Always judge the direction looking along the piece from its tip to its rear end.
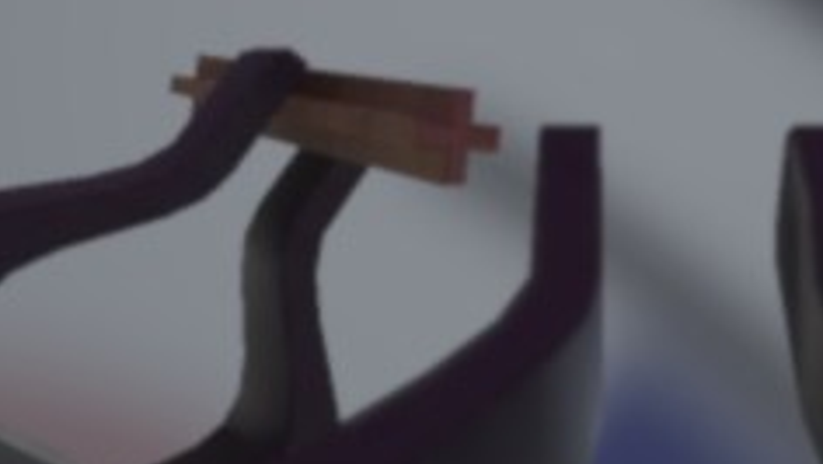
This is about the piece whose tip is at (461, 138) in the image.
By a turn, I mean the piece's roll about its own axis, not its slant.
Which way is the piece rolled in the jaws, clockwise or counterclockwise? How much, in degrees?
Counterclockwise, 31°
